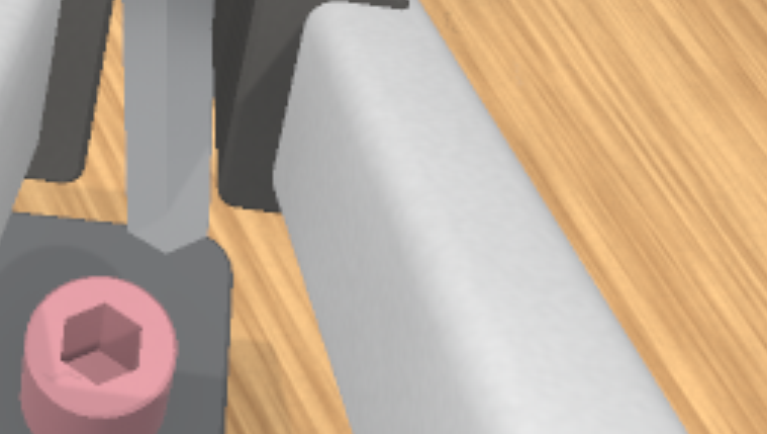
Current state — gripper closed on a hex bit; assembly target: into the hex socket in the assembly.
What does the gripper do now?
Swing the hex bit's upper end 6 degrees to the right and 2 degrees nearer to the camera, pivoting on its bottom. Move the hex bit 4.4 mm to the left and 1.7 mm nearer to the camera. Then slide it straight in.
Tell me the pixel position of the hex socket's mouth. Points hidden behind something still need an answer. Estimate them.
[101, 343]
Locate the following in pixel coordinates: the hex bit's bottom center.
[169, 216]
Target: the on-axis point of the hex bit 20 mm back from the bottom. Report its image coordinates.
[169, 85]
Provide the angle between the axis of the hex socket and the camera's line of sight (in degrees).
27
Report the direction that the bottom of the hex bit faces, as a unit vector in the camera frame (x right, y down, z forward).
[0.00, 0.72, 0.69]
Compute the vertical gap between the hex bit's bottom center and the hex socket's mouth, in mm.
23.0
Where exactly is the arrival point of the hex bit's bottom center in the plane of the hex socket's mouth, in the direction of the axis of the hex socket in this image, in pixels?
[147, 335]
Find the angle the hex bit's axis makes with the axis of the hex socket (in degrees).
6
